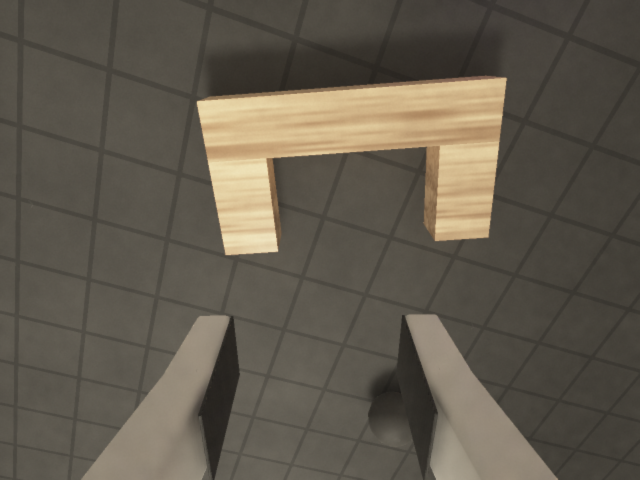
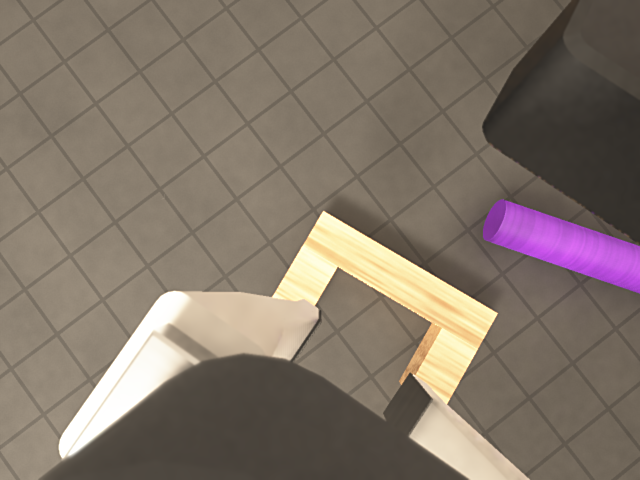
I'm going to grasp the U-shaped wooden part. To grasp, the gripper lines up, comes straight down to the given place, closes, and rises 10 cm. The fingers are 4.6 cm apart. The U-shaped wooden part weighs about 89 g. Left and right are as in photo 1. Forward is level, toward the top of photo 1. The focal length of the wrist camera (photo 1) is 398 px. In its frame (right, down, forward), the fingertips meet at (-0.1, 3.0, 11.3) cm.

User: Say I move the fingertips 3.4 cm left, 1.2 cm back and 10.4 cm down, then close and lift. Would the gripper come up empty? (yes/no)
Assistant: no

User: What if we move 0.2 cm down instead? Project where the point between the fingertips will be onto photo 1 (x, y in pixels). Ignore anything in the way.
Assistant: (317, 340)

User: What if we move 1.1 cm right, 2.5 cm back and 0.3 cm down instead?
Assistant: (353, 400)

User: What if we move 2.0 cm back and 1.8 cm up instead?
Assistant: (318, 451)

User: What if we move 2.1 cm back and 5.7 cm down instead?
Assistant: (317, 297)
